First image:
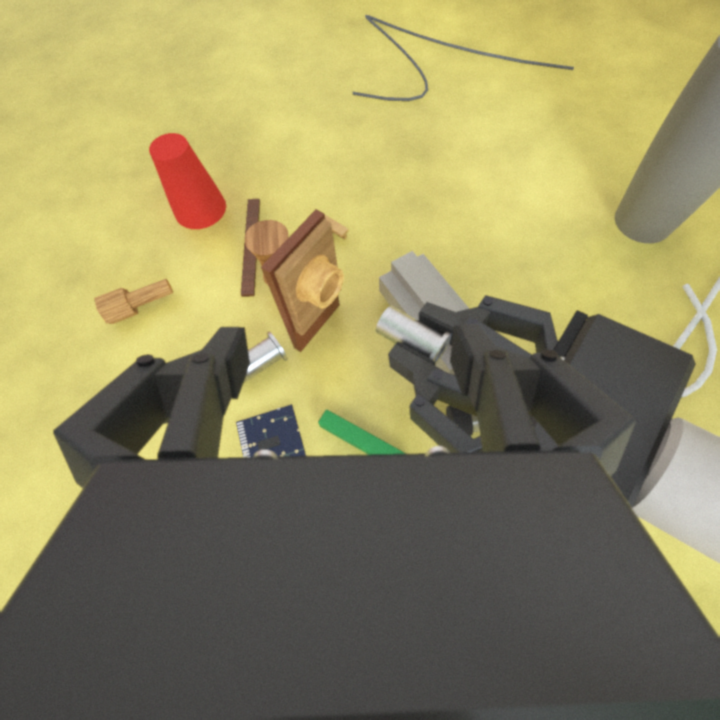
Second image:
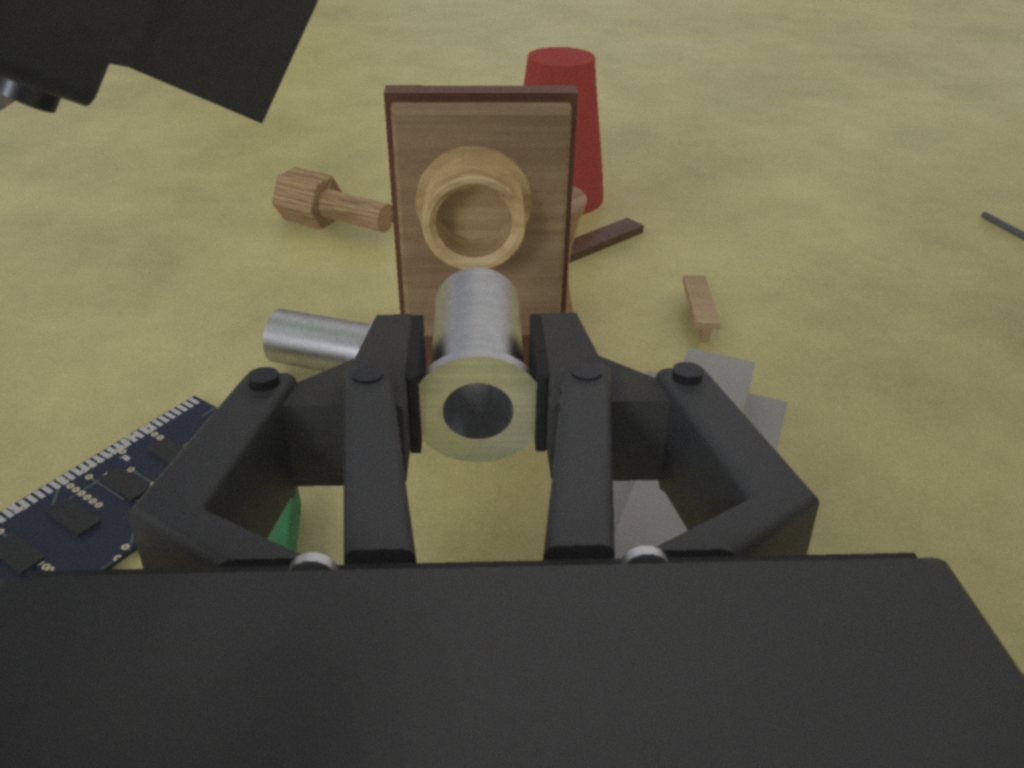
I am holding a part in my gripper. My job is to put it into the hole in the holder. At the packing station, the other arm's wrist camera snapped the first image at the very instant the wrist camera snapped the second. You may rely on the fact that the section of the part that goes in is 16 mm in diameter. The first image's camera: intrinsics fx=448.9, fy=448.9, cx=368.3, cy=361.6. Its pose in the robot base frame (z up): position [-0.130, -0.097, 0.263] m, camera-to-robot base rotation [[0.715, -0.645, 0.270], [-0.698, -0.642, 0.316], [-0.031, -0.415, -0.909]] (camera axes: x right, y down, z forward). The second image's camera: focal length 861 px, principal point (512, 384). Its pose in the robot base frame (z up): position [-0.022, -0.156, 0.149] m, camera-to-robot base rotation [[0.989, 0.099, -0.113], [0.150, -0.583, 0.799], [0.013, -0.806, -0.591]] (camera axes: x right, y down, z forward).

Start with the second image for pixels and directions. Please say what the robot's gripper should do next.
It's lined up and straight, so guide it straight in.

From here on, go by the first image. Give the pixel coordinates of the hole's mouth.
(331, 289)

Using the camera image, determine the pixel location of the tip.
(384, 319)

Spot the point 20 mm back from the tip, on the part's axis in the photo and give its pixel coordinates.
(417, 339)

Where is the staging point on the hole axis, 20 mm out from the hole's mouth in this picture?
(362, 307)

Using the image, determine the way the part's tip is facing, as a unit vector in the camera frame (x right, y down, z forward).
[-0.82, -0.51, 0.26]

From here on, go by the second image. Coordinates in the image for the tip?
(477, 304)

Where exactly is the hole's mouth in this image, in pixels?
(474, 226)

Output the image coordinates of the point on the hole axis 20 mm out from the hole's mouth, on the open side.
(474, 269)

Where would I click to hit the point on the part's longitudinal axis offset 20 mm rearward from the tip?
(477, 364)

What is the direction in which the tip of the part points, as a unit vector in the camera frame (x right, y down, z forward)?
[-0.04, -0.59, 0.81]

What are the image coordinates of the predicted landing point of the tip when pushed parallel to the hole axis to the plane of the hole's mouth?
(476, 226)

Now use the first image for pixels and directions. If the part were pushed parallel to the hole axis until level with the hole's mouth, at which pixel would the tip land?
(331, 288)
